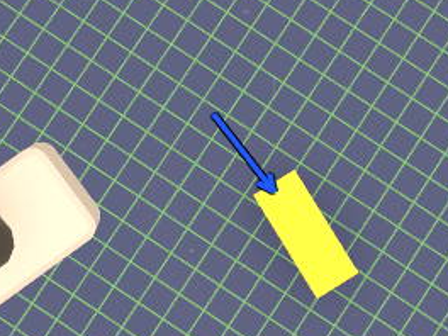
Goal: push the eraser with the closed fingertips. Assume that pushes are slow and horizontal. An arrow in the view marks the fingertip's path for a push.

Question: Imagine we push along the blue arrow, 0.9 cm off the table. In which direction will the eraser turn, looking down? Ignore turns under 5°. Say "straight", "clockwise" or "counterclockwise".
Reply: straight
